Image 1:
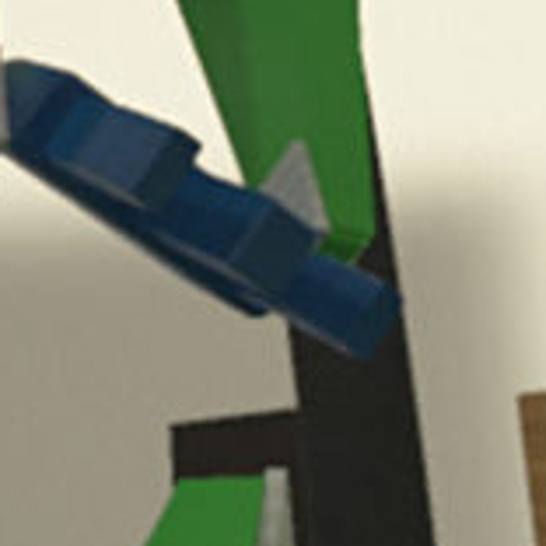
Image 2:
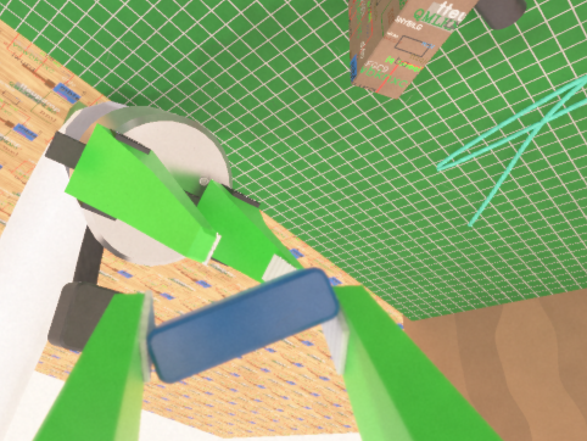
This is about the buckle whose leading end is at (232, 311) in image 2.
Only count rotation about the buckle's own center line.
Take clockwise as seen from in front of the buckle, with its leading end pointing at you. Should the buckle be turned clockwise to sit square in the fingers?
no

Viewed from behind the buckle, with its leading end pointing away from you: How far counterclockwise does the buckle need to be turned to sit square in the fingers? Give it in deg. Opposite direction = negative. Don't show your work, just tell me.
-18.9

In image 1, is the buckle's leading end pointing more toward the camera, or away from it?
toward

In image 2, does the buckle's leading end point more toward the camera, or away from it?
away
